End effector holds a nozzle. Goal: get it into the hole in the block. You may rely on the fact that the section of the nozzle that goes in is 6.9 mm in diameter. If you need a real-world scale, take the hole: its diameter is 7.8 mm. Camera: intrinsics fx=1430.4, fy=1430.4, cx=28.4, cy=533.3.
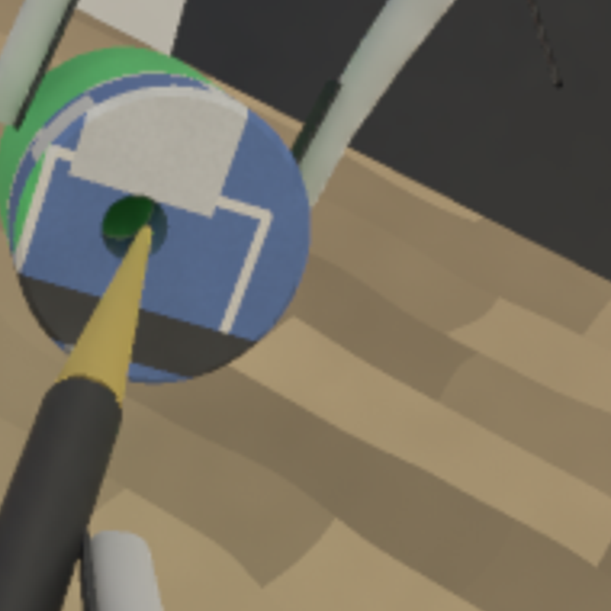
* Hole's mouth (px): (134,228)
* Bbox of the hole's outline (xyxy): [101, 194, 168, 261]
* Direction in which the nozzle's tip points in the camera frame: [0.23, -0.64, 0.73]
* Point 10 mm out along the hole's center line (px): (148,249)
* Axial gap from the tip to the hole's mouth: 7.7 mm
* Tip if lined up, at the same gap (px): (144,244)
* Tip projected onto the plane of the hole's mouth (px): (135,216)
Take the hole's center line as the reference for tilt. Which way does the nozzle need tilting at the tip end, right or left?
Left
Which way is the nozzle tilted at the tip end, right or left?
Right
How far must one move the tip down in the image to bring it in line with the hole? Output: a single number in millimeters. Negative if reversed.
+1.3
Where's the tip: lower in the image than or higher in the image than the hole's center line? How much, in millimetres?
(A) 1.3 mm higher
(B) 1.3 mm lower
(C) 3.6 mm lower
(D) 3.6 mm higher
A
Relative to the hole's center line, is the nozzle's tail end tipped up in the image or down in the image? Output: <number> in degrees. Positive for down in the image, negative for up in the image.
+16
